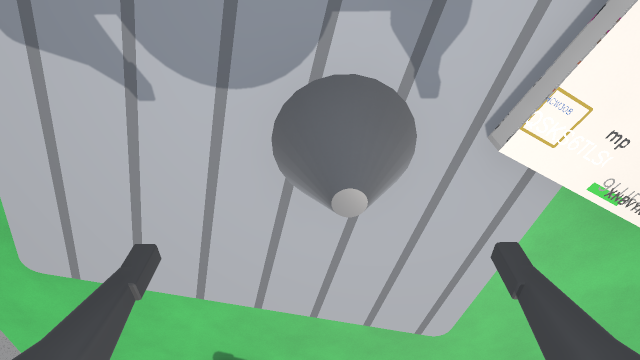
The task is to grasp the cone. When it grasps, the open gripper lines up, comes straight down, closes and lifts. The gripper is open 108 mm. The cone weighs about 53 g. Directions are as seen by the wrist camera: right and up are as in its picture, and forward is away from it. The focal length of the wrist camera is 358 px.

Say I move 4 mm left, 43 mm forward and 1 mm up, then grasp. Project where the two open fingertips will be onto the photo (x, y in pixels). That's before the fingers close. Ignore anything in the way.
[193, 229] and [436, 228]

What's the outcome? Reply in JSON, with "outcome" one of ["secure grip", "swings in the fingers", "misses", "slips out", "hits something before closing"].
{"outcome": "misses"}

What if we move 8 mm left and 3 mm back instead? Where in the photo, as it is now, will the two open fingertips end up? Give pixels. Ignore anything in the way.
[131, 253] and [473, 251]

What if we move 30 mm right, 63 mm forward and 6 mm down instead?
[275, 237] and [491, 236]

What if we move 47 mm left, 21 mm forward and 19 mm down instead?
[63, 289] and [343, 288]

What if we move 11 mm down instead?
[159, 286] and [492, 285]

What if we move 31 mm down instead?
[159, 345] and [492, 345]

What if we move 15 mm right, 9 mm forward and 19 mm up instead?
[214, 192] and [522, 190]

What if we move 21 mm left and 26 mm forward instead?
[136, 238] and [407, 237]
